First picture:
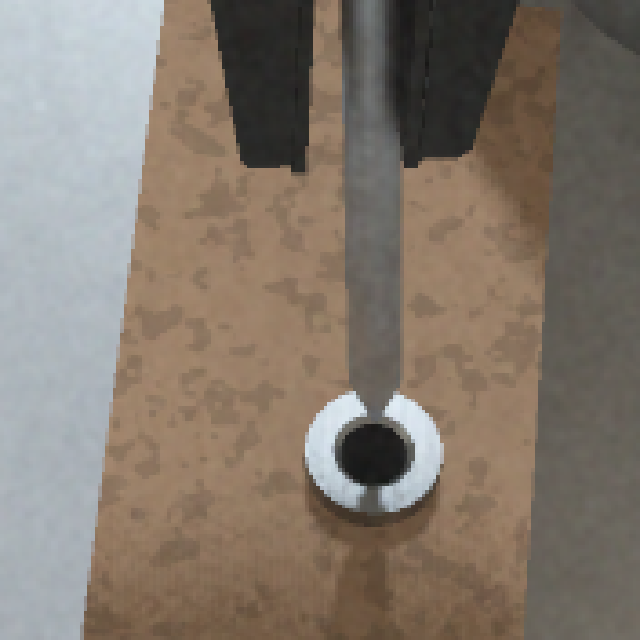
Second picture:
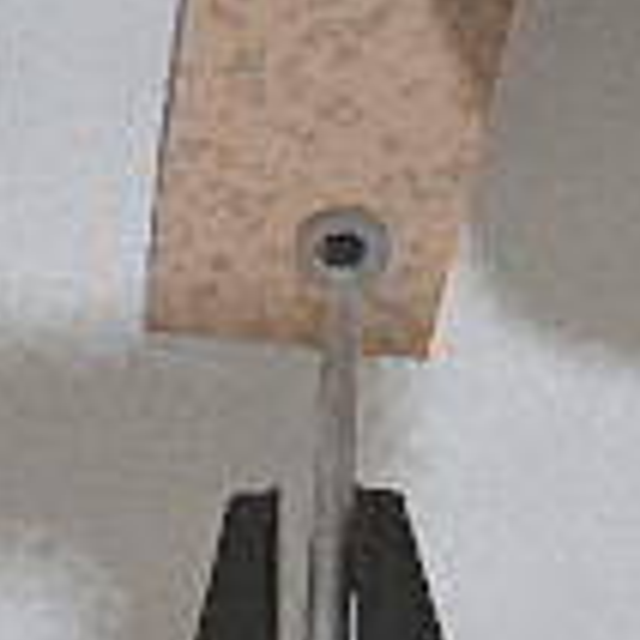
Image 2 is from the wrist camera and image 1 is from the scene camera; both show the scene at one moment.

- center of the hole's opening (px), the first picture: (373, 450)
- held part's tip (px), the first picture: (375, 418)
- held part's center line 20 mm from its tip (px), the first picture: (373, 248)
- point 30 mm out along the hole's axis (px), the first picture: (399, 222)
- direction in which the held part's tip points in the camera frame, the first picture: [0.01, 0.62, 0.79]
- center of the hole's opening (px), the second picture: (342, 255)
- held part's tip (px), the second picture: (343, 269)
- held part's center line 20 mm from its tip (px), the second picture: (337, 404)
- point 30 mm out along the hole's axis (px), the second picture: (352, 484)
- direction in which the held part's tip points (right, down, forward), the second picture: [0.06, -0.49, 0.87]
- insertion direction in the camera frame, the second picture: [0.00, -0.56, 0.83]
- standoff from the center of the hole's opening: 3.1 mm
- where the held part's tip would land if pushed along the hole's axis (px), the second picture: (342, 248)
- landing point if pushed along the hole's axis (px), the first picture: (373, 439)
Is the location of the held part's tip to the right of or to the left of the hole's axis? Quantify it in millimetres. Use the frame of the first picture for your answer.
0.1 mm left
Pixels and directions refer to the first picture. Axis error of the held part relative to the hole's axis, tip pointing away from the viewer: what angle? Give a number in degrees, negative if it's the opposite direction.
-4
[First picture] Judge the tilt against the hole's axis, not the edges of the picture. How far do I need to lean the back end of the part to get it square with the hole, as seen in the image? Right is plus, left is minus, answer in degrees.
4°
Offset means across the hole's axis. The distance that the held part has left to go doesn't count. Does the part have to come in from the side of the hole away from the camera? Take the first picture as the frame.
Yes
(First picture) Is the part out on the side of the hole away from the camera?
Yes
